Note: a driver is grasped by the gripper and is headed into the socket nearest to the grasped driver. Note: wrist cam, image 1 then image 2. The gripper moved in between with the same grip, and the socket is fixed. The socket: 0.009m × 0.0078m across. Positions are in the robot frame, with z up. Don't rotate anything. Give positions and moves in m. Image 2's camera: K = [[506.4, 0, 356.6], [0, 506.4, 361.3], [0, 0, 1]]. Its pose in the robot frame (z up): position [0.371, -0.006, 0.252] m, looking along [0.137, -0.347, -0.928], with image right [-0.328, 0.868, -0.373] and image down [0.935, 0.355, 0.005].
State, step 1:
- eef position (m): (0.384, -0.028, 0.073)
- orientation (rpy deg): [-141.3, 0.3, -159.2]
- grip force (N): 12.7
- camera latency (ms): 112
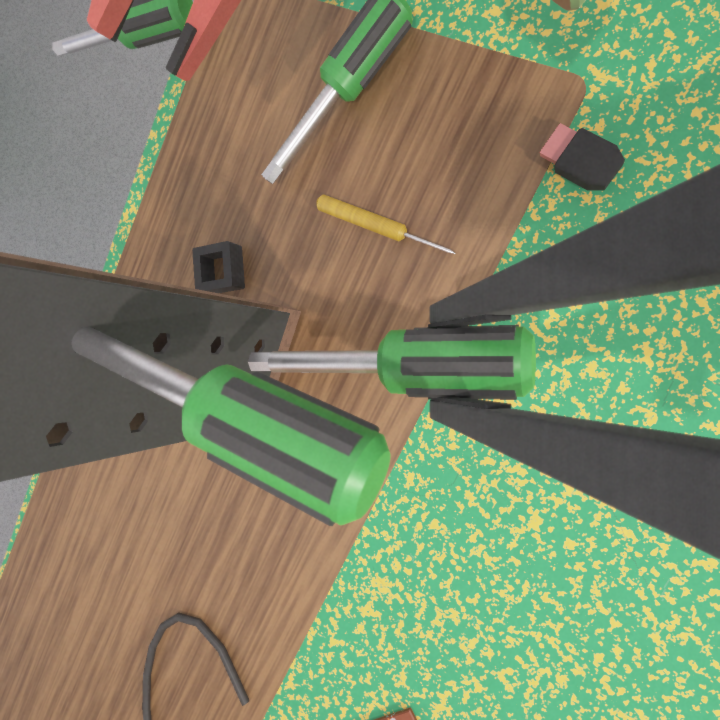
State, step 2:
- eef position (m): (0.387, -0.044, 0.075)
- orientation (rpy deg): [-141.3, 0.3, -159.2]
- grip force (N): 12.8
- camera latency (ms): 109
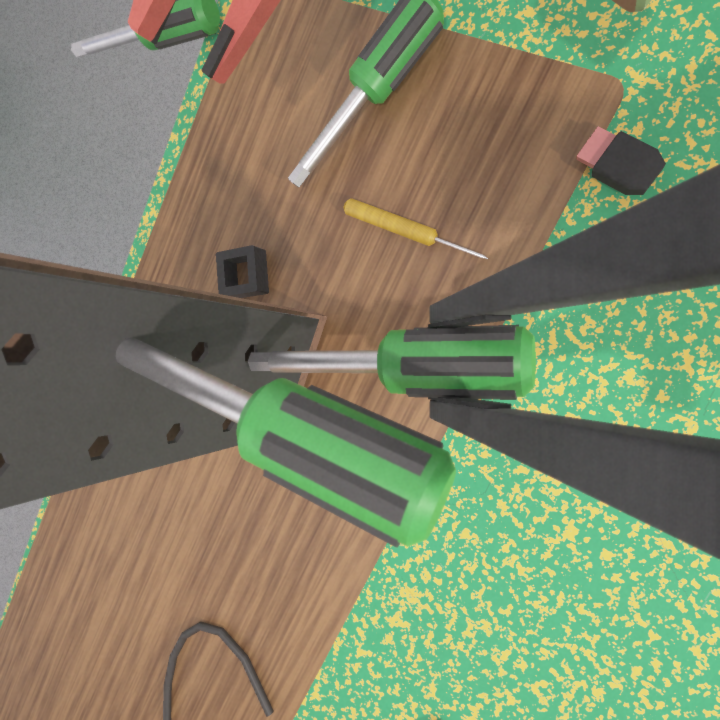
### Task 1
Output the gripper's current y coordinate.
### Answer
-0.044 m
